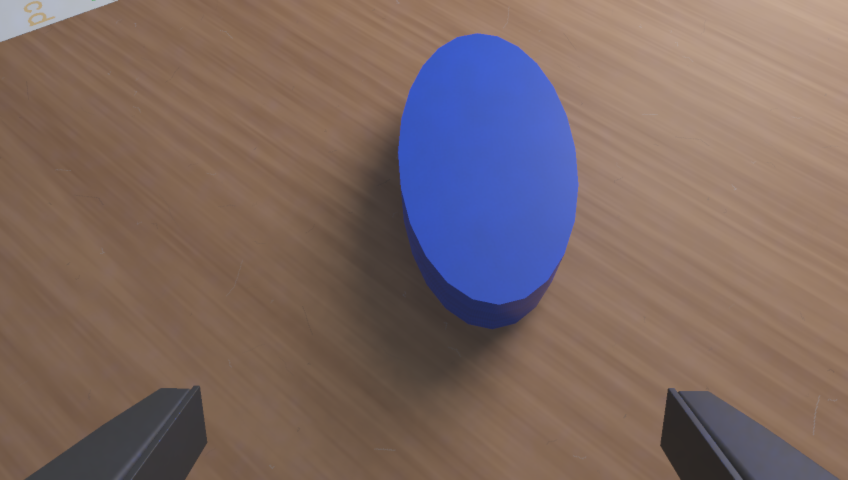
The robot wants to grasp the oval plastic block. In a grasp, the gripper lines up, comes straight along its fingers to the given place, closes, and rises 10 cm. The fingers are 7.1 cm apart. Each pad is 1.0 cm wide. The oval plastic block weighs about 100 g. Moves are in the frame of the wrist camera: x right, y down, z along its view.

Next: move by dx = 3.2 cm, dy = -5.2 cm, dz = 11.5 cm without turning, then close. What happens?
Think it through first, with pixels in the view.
Open fingertips: [418, 170] and [619, 170]
Their height above the table: 1.2 cm
Way in: a finger hits the oval plastic block at [414, 193].
Answer: A finger hits the oval plastic block on the way in.
